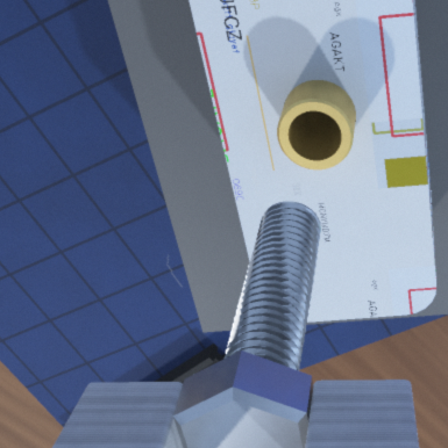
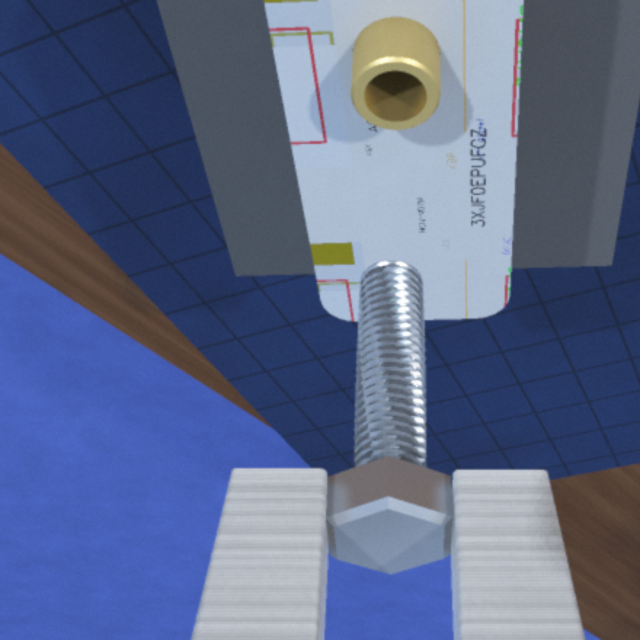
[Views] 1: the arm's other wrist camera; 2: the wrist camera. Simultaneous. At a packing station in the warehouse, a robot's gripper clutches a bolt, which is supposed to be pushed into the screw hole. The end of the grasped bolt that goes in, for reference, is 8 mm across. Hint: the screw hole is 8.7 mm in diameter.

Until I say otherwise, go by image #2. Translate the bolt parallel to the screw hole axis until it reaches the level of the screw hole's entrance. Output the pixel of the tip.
(395, 105)

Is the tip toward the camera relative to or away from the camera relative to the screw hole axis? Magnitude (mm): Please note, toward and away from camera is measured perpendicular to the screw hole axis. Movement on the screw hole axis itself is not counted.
Away, 1.5 mm

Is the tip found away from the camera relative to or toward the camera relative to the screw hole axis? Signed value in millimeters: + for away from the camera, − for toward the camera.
1.5

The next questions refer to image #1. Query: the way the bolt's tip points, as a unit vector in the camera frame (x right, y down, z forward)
[0.01, -0.63, 0.78]

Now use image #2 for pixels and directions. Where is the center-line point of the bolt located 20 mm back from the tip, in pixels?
(390, 409)

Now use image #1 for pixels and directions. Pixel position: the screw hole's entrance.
(315, 136)

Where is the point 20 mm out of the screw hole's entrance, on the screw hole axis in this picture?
(302, 192)

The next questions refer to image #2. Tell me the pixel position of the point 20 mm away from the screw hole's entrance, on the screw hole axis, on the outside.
(393, 200)

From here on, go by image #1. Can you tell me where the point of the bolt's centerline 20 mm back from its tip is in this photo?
(270, 326)

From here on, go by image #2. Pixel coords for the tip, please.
(391, 282)

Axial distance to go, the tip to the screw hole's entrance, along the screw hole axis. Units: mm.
32.5 mm

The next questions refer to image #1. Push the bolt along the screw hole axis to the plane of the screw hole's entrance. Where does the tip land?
(314, 127)

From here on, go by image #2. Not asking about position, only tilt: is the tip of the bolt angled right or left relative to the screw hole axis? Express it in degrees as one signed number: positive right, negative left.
-1

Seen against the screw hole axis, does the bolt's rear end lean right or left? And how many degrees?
Right, 1°

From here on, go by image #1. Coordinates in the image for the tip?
(291, 225)

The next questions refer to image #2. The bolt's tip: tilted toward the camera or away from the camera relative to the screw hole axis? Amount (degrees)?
Away, 5°

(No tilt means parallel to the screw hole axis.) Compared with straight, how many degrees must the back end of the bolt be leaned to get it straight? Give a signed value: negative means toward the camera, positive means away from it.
+5°

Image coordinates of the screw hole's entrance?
(395, 96)

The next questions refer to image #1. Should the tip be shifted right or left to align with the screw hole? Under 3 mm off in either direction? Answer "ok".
ok
